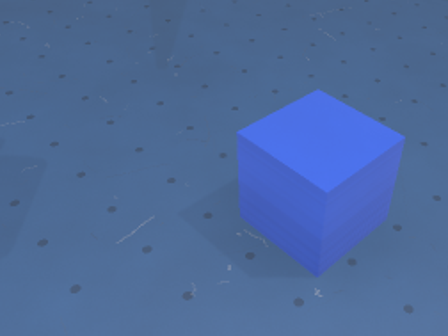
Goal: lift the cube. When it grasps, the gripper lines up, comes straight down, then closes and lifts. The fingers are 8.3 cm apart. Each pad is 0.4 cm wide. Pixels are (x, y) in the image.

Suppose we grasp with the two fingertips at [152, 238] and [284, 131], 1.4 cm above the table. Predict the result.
The fingers miss it, and close on air.
